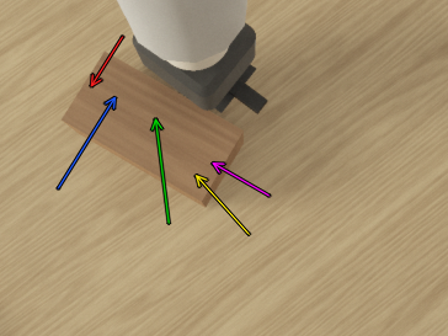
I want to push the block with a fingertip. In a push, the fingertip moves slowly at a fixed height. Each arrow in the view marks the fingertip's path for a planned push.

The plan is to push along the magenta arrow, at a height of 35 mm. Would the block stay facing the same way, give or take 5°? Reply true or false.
true
